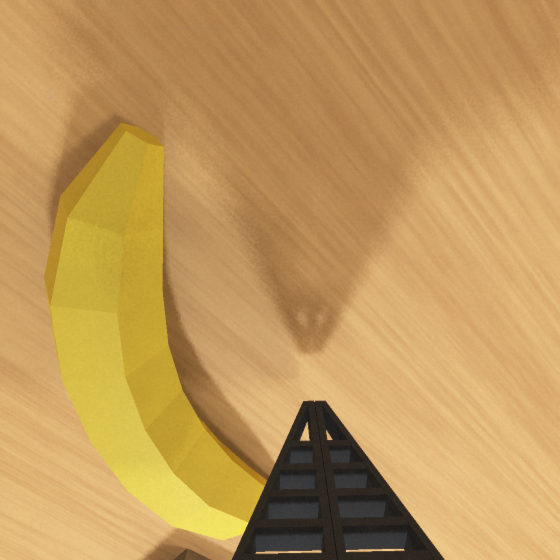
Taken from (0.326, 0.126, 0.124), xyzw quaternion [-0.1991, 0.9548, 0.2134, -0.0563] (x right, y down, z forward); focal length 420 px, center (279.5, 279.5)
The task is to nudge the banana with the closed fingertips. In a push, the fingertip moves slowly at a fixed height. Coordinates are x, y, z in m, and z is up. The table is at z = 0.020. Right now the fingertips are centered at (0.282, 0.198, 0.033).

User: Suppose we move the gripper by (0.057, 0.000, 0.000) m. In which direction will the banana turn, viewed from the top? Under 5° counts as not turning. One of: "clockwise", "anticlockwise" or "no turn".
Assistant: anticlockwise

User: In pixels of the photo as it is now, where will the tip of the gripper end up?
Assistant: (111, 344)
